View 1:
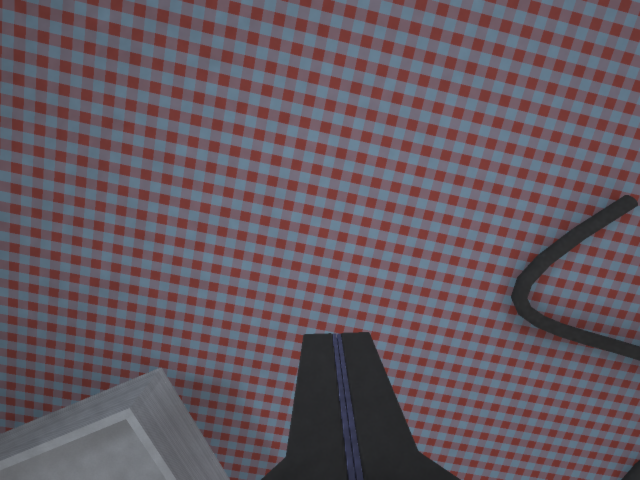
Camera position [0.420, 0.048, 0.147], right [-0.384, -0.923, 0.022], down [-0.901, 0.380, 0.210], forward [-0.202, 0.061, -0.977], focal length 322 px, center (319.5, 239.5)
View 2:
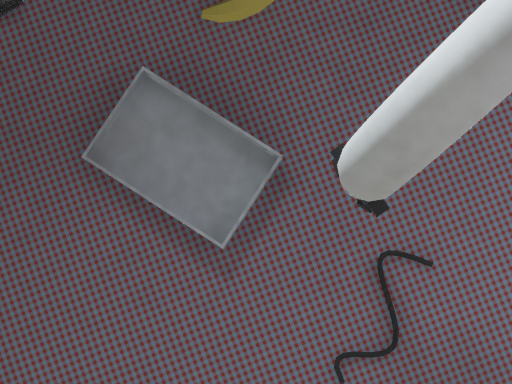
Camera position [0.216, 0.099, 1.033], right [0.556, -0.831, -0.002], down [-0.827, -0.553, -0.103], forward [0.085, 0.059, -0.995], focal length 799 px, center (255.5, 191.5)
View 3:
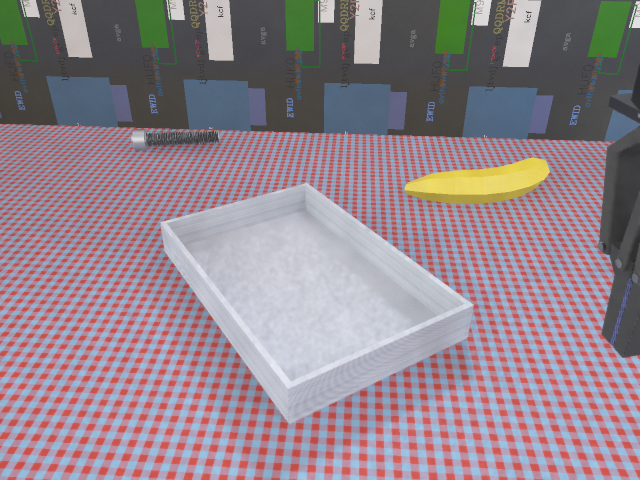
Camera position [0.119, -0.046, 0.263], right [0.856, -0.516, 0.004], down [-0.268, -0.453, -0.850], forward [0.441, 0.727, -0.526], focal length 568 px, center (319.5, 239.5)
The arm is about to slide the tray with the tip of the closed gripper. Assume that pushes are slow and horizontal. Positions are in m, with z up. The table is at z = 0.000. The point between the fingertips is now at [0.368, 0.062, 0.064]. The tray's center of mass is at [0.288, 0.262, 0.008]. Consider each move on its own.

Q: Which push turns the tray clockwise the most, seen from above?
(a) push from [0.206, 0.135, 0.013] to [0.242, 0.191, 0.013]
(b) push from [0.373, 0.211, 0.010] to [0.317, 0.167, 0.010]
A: (b)
